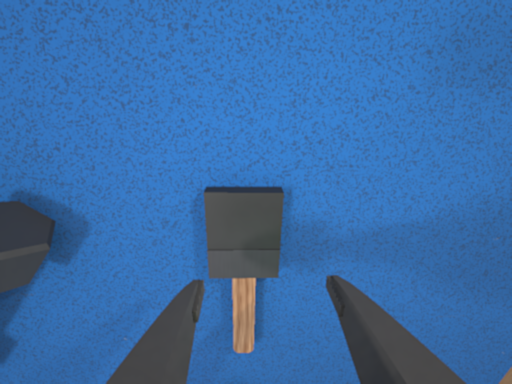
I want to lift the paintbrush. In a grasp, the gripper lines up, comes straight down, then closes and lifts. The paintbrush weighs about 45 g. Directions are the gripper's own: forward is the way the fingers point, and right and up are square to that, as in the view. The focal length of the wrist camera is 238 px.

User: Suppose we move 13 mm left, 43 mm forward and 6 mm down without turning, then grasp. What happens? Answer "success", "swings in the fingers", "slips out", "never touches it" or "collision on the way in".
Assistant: success
